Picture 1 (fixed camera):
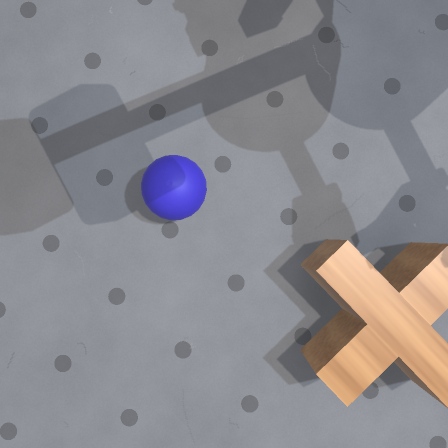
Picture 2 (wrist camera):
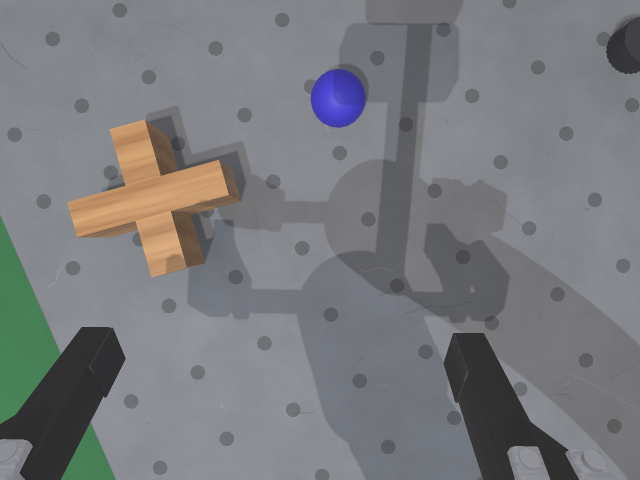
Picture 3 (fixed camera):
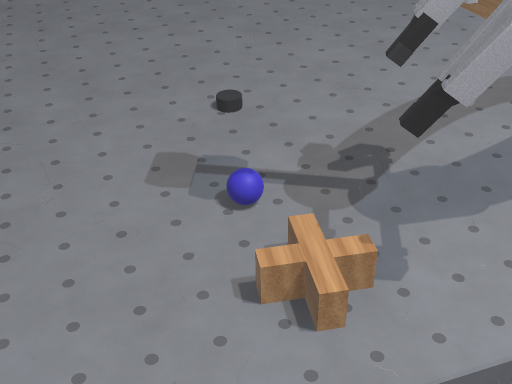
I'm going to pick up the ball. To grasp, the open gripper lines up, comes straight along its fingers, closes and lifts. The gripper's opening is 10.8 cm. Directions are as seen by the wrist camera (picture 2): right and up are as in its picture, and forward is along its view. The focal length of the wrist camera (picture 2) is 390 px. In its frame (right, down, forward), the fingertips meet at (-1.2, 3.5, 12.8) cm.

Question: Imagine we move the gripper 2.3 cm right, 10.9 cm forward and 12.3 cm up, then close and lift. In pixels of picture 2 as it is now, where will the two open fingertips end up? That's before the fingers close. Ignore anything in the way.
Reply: (249, 94) and (426, 97)

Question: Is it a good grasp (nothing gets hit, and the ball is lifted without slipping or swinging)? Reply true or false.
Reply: true

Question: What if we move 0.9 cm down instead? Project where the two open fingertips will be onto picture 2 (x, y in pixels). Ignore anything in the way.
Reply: (119, 372) and (447, 376)

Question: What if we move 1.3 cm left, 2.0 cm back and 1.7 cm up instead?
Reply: (34, 301) and (422, 307)

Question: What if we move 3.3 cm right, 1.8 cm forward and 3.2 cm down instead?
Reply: (232, 415) and (519, 419)

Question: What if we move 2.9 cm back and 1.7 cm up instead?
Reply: (59, 305) and (485, 312)

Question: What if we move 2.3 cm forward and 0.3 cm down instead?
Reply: (149, 335) and (428, 339)

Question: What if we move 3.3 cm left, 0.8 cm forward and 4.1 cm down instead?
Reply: (36, 454) and (345, 458)
